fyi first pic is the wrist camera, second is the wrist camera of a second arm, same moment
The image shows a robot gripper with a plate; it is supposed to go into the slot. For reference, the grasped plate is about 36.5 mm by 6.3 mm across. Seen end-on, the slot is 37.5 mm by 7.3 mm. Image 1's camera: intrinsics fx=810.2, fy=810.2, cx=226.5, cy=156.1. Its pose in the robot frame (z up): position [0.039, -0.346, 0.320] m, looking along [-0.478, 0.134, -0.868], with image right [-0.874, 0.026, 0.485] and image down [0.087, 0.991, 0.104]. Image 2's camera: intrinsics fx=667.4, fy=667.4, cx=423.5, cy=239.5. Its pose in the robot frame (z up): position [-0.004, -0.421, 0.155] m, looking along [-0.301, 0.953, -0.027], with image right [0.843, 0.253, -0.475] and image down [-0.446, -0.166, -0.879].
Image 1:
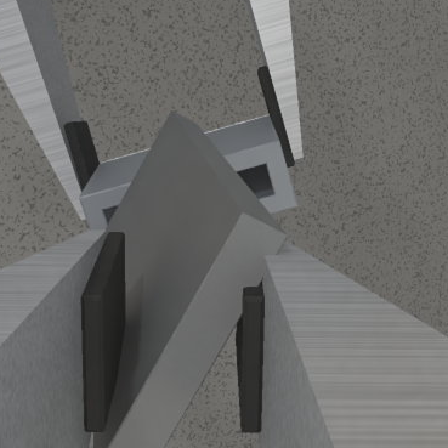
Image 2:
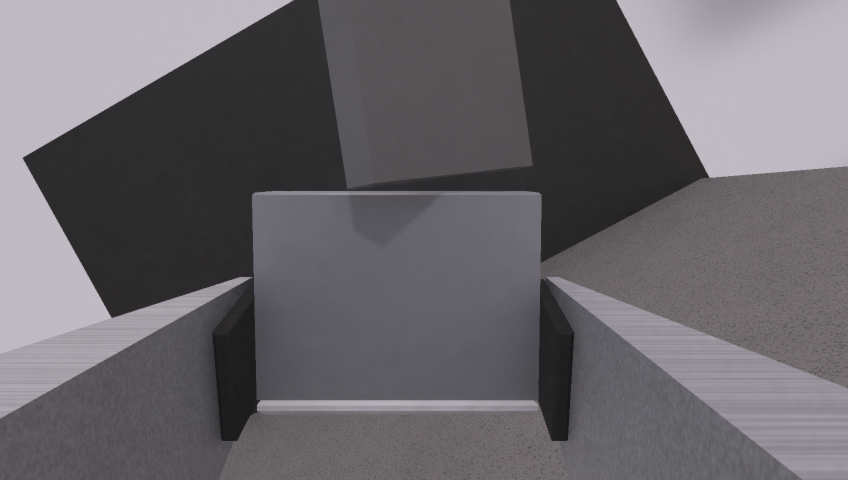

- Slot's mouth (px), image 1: (188, 202)
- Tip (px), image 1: (143, 190)
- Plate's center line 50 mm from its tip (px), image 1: (165, 266)
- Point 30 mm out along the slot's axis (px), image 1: (183, 245)
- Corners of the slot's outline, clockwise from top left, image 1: (102, 210), (265, 163), (274, 194), (112, 240)
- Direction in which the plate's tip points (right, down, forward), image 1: [-0.17, -0.20, 0.97]
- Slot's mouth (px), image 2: (398, 191)
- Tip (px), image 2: (449, 177)
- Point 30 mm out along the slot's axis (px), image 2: (398, 11)
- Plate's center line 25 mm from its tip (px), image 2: (426, 21)
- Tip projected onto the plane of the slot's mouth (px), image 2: (448, 192)
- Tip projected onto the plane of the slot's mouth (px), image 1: (144, 187)

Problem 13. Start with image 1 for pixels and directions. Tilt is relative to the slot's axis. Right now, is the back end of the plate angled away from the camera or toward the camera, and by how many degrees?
Toward the camera, 2 degrees

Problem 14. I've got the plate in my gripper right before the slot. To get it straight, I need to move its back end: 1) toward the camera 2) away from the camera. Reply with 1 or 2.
2

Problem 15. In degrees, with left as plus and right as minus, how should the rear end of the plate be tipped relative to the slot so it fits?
+8°

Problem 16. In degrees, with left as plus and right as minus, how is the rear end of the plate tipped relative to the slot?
-8°

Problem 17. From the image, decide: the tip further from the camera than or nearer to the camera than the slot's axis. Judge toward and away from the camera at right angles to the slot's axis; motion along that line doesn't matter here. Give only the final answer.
Nearer

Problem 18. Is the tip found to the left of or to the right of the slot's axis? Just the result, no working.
Left

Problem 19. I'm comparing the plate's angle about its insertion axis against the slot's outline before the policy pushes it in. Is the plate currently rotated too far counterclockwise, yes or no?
Yes.

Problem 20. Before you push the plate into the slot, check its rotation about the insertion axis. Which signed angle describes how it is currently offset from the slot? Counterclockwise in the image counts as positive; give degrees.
+44°

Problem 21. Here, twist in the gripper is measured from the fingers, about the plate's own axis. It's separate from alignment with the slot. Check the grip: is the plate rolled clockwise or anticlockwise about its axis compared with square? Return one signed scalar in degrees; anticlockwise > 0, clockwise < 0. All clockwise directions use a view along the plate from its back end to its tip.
-29

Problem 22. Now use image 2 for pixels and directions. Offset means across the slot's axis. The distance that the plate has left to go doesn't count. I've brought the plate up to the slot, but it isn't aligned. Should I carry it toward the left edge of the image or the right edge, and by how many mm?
The left edge, 8.3 mm

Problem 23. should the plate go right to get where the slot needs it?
no
